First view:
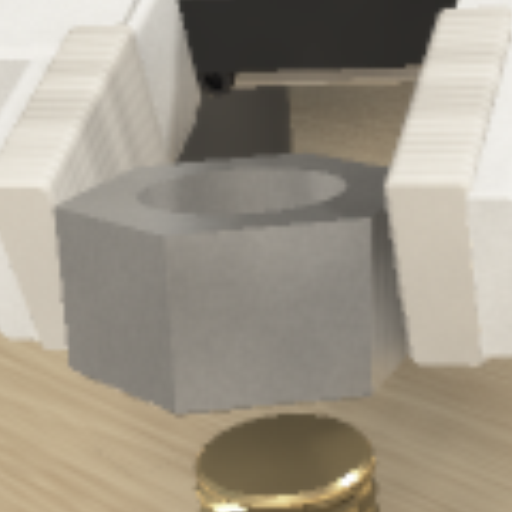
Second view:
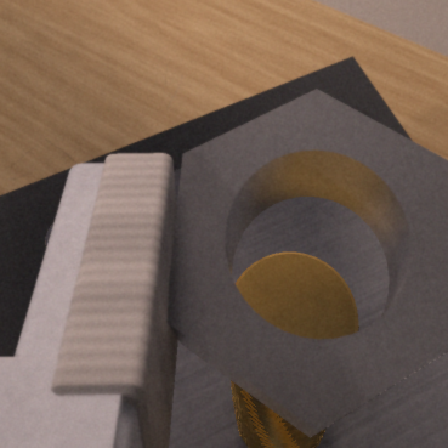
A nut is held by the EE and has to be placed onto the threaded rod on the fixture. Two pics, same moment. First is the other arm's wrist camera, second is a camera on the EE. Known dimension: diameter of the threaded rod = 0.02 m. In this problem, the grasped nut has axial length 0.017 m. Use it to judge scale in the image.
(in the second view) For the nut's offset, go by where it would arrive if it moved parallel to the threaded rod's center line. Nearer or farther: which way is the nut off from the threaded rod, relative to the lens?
Farther
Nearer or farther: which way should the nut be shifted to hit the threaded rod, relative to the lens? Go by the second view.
Nearer
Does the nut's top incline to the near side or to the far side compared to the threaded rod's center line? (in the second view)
near side
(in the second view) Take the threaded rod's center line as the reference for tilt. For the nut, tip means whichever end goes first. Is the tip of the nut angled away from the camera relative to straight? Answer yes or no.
yes
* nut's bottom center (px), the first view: [248, 354]
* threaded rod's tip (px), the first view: [282, 453]
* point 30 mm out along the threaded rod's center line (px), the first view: [255, 183]
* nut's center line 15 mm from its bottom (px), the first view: [242, 210]
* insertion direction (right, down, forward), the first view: [0.13, 0.85, 0.51]
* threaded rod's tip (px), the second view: [292, 316]
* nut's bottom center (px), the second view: [310, 273]
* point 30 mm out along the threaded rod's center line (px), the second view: [301, 230]
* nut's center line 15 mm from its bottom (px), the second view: [316, 242]
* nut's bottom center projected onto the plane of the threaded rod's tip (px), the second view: [305, 304]
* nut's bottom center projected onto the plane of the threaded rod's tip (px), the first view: [260, 459]
